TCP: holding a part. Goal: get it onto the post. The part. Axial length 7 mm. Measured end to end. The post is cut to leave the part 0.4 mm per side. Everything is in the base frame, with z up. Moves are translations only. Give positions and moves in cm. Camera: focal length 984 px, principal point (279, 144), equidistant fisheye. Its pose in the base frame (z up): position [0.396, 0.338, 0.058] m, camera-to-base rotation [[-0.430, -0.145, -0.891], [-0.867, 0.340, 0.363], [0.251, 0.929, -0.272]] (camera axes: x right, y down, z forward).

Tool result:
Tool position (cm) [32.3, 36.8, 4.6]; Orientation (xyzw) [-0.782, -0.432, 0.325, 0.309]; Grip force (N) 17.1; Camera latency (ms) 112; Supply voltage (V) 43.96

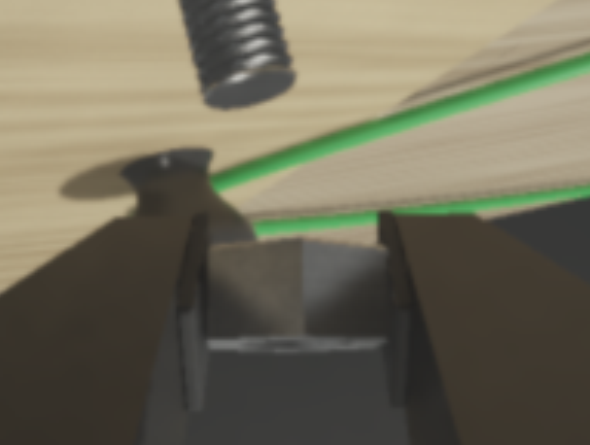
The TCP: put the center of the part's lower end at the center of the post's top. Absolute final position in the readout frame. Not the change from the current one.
[32.3, 36.8, 3.3]
